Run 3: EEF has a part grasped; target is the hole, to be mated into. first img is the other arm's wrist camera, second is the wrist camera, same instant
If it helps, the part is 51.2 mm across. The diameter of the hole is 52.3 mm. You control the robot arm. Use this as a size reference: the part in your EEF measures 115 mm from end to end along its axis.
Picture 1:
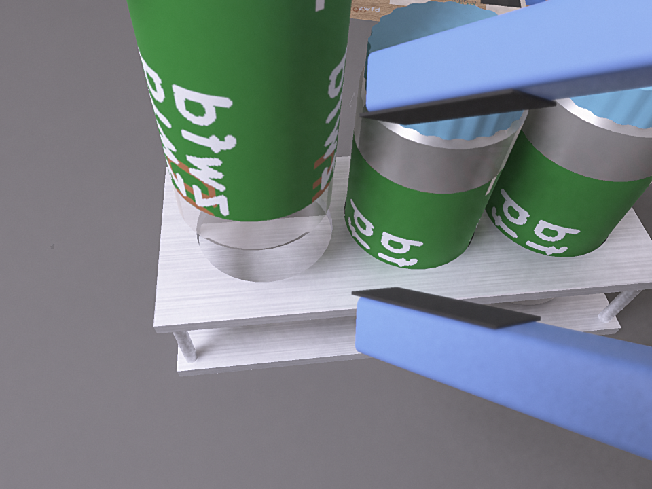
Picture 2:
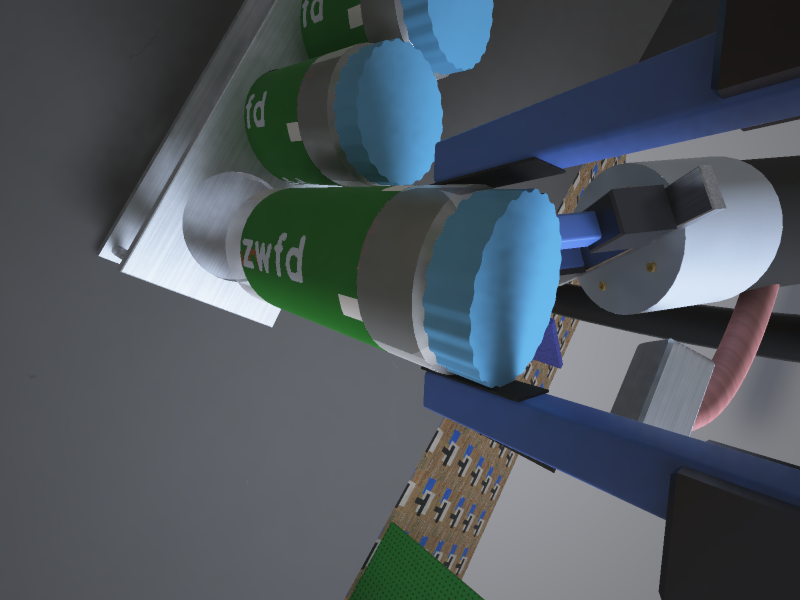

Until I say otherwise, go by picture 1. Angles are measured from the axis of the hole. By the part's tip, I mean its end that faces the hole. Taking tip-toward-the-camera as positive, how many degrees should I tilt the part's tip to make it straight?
-2 degrees

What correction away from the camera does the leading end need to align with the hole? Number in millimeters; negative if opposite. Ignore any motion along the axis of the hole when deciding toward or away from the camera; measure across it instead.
7.2

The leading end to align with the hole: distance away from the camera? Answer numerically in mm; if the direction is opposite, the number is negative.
7.2

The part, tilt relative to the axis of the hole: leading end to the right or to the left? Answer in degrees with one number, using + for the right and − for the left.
-2

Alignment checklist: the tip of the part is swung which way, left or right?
left

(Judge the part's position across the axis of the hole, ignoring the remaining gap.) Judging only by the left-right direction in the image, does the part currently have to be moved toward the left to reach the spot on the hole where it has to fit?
No

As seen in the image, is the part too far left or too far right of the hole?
Too far left
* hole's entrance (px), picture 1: (265, 224)
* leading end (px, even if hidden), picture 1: (255, 193)
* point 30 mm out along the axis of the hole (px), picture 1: (259, 170)
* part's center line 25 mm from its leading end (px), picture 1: (251, 135)
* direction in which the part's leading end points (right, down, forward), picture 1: [-0.06, 0.61, 0.79]
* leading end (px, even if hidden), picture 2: (282, 247)
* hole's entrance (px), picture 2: (242, 229)
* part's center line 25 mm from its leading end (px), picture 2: (314, 253)
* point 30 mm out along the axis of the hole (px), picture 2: (275, 236)
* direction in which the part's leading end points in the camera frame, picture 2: [-0.74, -0.20, 0.64]
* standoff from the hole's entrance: 26.8 mm
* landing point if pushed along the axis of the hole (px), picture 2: (253, 240)
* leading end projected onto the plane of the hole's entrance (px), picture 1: (260, 240)
